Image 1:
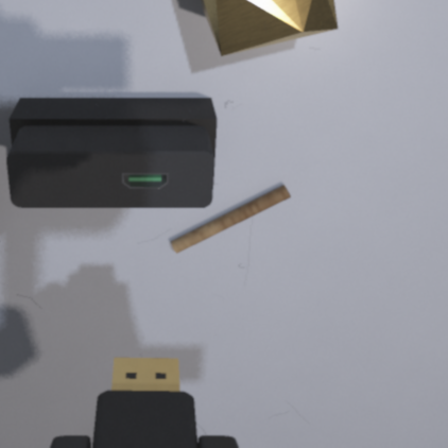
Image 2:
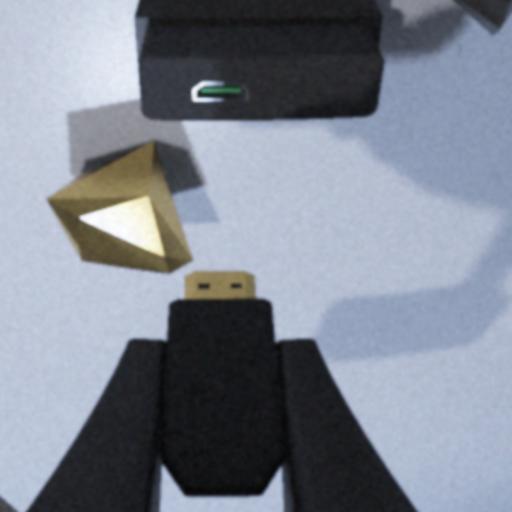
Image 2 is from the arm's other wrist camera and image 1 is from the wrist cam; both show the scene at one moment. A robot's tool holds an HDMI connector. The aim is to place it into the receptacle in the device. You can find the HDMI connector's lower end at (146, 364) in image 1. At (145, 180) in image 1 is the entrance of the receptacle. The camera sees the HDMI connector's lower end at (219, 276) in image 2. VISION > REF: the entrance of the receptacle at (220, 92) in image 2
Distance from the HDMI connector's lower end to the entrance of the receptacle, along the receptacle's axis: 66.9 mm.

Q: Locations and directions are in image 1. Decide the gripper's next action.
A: It's lined up and straight, so push it straight in.
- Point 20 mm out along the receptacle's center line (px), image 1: (145, 220)
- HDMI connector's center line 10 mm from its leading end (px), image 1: (145, 411)
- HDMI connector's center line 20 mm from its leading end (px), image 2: (221, 358)
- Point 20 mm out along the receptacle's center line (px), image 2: (220, 135)
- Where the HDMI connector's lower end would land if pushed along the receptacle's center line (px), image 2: (219, 92)
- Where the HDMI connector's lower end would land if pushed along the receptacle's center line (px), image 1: (146, 180)
